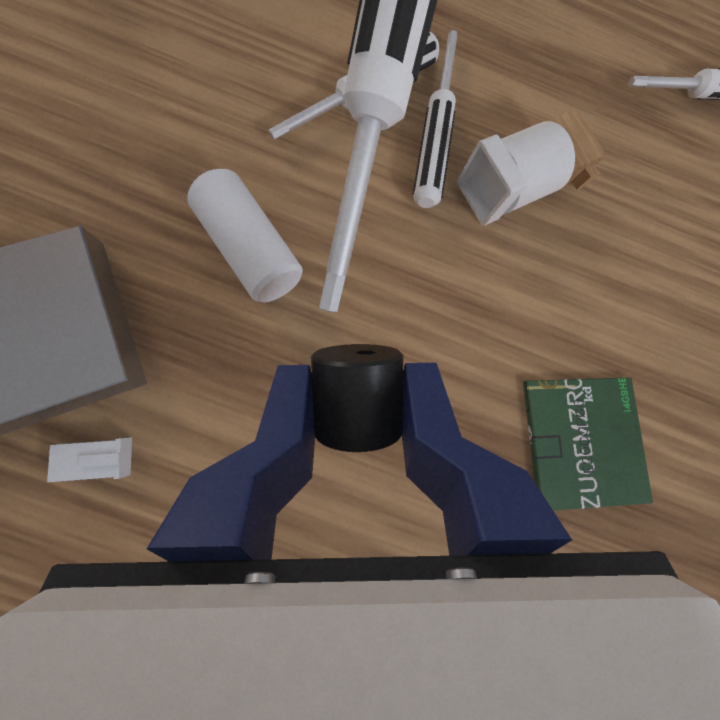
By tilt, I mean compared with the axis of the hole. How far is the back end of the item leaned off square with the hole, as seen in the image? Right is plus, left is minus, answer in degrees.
15°

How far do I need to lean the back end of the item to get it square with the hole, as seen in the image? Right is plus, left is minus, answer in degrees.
-15°

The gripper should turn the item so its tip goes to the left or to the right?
So the tip goes to the right.

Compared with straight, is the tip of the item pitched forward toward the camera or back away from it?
The tip is pitched back away from the camera.

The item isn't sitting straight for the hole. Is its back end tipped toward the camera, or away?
Toward

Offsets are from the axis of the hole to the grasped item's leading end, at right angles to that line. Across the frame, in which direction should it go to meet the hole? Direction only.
right

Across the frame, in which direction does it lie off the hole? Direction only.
left

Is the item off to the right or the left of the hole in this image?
The left
